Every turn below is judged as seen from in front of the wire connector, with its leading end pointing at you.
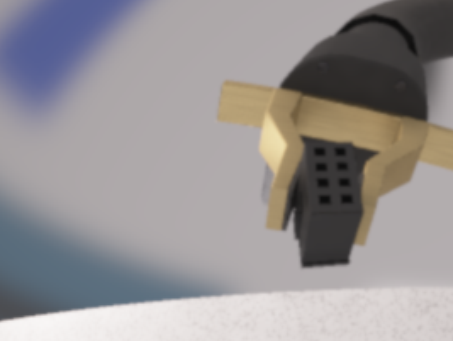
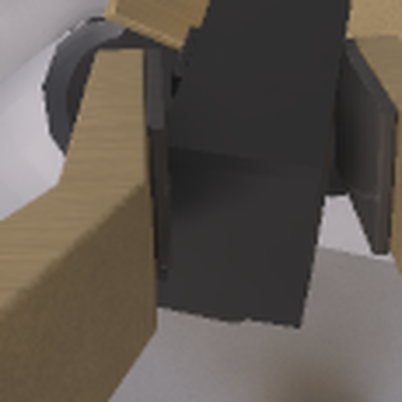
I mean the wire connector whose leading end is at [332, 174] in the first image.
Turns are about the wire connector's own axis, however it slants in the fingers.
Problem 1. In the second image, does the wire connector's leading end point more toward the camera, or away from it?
Away
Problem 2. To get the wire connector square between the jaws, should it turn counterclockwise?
No
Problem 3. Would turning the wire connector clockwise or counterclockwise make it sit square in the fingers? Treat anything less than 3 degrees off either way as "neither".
Clockwise
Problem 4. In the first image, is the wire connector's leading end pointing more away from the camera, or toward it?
Toward
